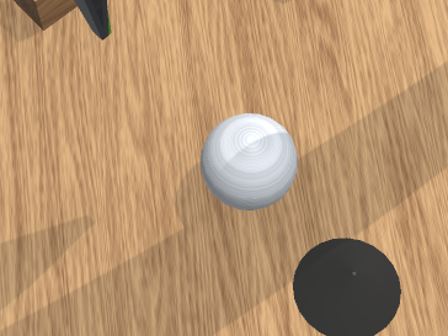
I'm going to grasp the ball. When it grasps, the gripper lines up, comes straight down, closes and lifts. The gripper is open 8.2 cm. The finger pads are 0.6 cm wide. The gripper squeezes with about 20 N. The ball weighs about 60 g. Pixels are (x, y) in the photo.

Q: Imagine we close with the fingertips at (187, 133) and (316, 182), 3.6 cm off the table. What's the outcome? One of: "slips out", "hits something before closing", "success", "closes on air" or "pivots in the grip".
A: success
